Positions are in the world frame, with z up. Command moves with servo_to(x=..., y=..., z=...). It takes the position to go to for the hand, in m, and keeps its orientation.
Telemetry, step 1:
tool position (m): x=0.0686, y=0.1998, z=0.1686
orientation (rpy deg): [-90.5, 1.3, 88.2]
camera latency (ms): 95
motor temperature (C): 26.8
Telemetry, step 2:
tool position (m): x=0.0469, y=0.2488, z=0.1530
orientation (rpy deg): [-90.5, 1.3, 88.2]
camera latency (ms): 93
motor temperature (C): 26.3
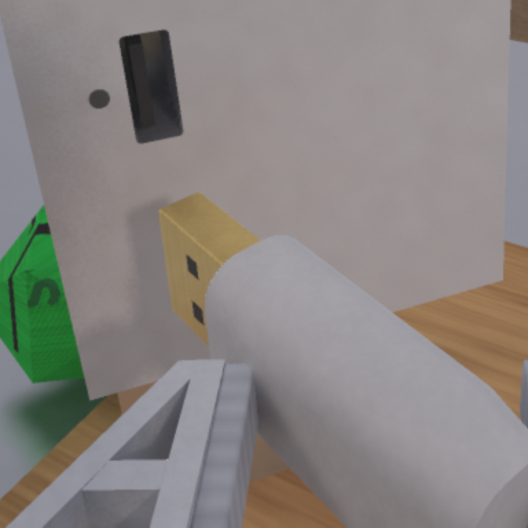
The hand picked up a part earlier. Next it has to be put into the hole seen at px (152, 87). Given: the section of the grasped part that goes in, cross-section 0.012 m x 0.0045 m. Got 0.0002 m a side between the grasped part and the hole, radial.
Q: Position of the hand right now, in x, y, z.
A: x=0.0469, y=0.2488, z=0.1530

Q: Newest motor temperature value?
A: 26.3 C
